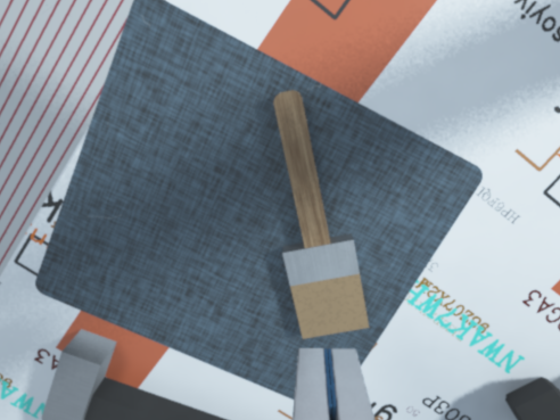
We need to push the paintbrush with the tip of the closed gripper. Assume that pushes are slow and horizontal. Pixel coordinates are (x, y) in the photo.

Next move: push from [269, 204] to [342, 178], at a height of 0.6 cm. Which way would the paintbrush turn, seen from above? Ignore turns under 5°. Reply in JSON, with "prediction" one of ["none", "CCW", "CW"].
{"prediction": "CW"}
